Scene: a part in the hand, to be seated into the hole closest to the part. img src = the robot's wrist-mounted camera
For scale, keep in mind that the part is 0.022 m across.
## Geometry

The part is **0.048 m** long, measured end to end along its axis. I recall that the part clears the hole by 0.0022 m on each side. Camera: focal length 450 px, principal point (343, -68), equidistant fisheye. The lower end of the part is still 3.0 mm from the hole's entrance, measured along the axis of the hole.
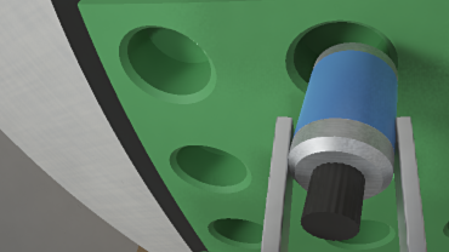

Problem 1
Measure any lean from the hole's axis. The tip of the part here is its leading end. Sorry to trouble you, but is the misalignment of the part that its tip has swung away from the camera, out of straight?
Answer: Yes

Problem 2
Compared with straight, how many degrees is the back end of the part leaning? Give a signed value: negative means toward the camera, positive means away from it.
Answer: -3.1°

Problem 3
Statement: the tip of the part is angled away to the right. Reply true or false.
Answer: true

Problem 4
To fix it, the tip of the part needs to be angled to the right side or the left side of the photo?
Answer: It needs to be angled to the left side.
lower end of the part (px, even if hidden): (356, 71)
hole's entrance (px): (341, 65)
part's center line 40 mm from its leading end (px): (335, 195)
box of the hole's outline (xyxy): [292, 26, 390, 98]
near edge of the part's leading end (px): (356, 44)
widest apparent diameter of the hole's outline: 98 px
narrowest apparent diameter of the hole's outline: 72 px
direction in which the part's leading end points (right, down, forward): [0.12, -0.37, 0.92]
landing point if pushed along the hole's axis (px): (355, 64)
